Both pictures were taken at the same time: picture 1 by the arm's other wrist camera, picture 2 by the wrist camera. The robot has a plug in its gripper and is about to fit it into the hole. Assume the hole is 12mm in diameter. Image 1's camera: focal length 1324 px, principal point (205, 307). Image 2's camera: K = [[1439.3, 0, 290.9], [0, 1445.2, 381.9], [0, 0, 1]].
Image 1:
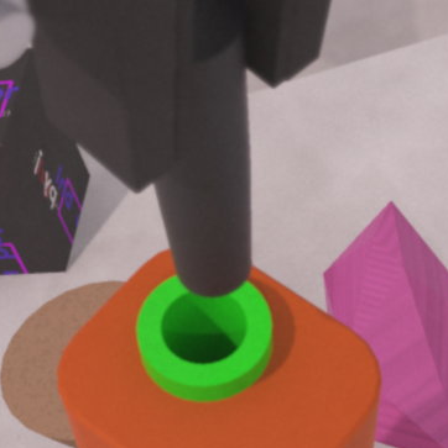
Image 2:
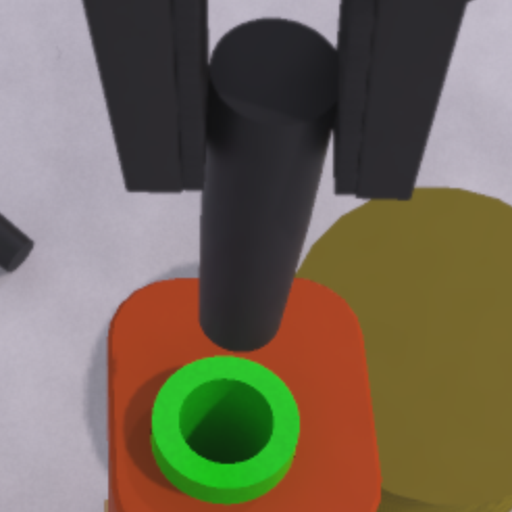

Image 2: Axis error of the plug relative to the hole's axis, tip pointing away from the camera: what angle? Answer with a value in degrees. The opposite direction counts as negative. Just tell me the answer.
1

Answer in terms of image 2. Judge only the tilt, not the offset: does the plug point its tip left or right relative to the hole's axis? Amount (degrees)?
0°

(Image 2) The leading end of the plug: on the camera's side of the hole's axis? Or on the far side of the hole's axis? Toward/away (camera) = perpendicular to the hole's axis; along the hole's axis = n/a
far side

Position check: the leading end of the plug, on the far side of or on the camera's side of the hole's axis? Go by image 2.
far side

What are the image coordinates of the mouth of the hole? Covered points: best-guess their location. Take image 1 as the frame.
(204, 326)

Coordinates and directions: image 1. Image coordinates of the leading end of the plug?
(213, 265)

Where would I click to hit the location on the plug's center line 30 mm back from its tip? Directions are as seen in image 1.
(193, 108)

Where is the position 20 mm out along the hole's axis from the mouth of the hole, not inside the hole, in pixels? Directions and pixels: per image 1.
(194, 247)

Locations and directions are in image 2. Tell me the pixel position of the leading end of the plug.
(239, 315)

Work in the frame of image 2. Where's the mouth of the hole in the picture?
(226, 420)

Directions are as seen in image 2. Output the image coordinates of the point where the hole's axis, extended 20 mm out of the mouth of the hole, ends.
(238, 339)

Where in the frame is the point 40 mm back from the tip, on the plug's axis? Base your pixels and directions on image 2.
(273, 94)

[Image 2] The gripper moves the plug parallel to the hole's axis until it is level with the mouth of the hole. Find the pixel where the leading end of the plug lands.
(228, 396)

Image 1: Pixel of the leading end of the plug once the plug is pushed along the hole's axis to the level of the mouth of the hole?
(221, 341)
